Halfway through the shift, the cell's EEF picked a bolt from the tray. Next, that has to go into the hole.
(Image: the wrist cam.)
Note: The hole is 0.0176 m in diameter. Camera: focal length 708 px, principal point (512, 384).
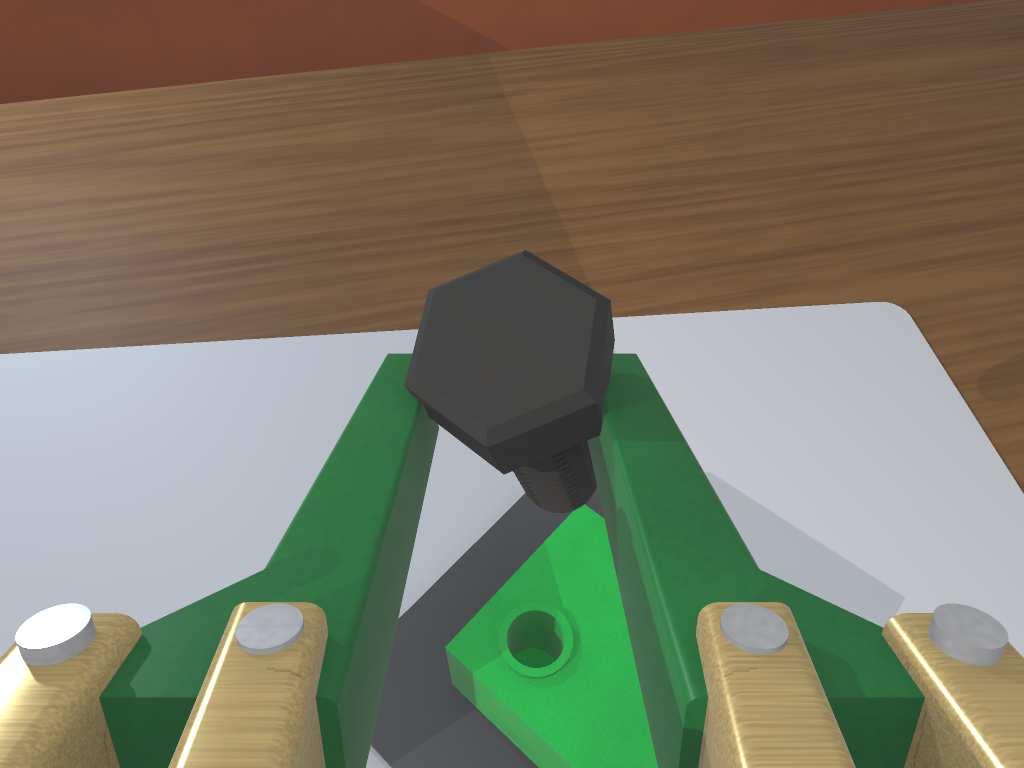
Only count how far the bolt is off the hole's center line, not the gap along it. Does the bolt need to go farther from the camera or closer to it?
Farther from the camera, by 1 mm.
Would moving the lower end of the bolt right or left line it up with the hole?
left
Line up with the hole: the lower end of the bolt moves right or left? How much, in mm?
3 mm left
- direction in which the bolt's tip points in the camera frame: [0.18, 0.41, 0.89]
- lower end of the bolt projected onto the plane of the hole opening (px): (544, 641)
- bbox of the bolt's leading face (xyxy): [525, 442, 596, 511]
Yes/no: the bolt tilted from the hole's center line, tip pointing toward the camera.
no
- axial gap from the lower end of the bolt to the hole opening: 92 mm
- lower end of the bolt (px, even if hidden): (560, 476)
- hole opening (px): (535, 638)
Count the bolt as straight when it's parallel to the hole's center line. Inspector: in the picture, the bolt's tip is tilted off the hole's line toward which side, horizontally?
Right
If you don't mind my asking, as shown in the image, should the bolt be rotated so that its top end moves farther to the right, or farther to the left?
Its top end should move 9° farther to the right.
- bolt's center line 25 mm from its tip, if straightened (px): (568, 398)
